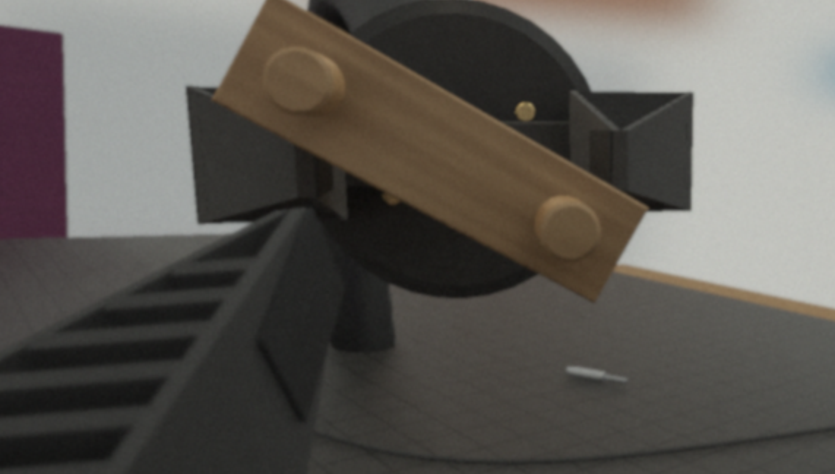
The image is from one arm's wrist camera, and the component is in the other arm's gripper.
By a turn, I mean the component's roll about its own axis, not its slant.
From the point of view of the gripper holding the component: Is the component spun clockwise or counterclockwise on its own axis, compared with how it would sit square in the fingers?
counterclockwise
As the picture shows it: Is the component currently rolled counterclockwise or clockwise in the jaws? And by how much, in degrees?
clockwise, 30°
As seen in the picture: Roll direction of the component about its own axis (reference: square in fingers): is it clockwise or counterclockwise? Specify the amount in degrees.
clockwise, 30°
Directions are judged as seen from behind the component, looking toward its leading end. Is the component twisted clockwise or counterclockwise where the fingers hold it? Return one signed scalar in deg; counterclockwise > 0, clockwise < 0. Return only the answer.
+30
